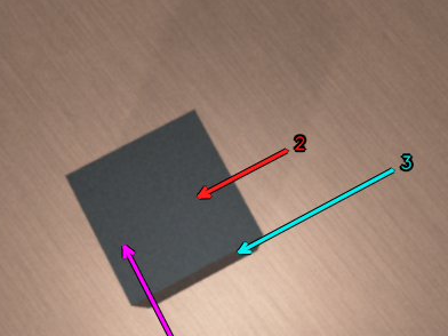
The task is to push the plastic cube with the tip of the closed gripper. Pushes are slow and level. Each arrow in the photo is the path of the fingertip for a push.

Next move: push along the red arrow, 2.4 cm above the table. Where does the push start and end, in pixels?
From (286, 150) to (199, 196)

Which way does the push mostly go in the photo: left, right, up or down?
left

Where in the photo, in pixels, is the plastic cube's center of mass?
(170, 216)

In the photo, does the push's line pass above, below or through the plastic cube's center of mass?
Through it

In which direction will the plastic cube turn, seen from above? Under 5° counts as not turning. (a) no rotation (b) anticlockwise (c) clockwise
a
